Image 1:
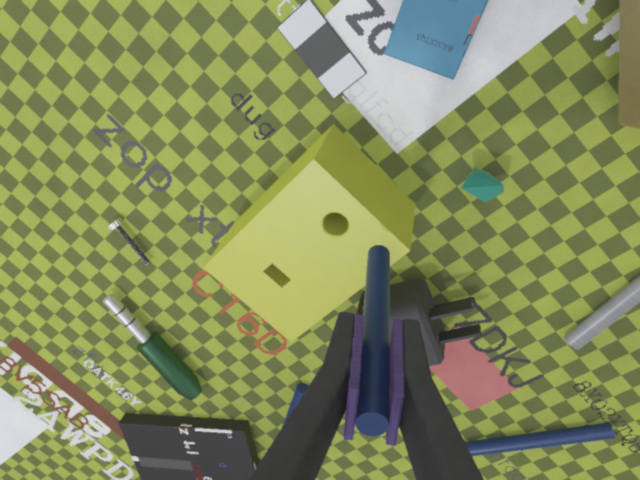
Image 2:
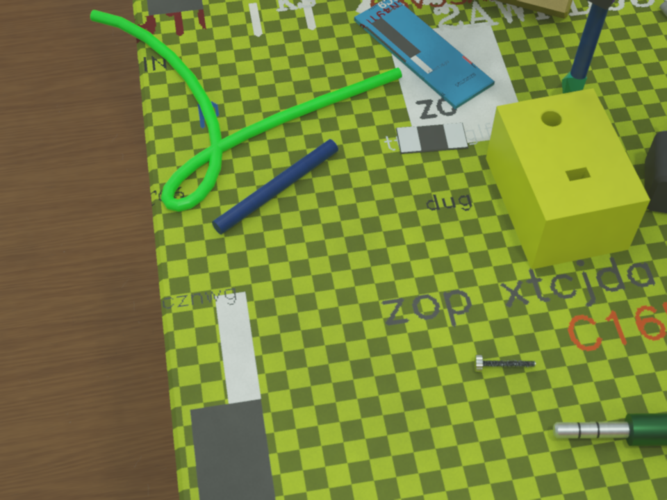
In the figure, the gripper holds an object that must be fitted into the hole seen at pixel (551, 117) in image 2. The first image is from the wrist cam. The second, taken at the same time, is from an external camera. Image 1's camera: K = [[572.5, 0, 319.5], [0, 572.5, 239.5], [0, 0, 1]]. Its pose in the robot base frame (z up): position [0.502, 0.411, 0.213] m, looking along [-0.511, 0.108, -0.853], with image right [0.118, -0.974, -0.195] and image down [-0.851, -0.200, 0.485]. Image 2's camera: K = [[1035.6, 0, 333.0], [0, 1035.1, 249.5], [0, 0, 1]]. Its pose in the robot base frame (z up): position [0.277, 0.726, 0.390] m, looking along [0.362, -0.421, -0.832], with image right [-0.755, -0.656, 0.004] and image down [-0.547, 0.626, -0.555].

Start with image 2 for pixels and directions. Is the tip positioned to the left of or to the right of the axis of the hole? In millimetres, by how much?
right, 6.1 mm
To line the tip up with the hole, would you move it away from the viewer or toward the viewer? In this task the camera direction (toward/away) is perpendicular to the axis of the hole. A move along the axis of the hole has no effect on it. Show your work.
Image 2: tip at (578, 73), hole at (551, 117)
Image 1: tip at (378, 254), hole at (335, 224)
Let g be the gap along the axis, d the offset away from image 2's camera, and s the offset to the right in image 2
s ≈ 6.1 mm
In image 2 it looks 21.5 mm out along the axis: 0.67 g + 0.74 d - 0.01 s = 21.5
In image 1 it looks 4.1 mm out along the axis: 0.49 g - 0.47 d + 0.73 s = 4.1
Solving: g = 14.6 mm, d = 15.9 mm
Answer: toward
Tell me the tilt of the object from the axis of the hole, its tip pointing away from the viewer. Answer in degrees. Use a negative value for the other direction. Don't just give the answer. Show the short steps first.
If it were straight, the object would be seen about 45° from end-on
It's seen about 50° from end-on
Its back end leans 50 - 45 = 5° away from the viewer, so its tip points toward the viewer
Answer: -5
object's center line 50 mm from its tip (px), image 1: (374, 357)
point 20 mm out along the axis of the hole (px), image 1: (324, 253)
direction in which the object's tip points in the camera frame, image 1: [0.11, -0.49, 0.86]
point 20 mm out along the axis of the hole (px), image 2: (560, 87)
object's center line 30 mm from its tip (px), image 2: (595, 20)
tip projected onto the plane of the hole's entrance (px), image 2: (572, 96)
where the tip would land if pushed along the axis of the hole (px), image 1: (383, 233)
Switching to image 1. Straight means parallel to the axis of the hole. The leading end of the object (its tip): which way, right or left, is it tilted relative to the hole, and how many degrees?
Left, 5°
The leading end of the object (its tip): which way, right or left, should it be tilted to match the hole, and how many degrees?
Right, 5°
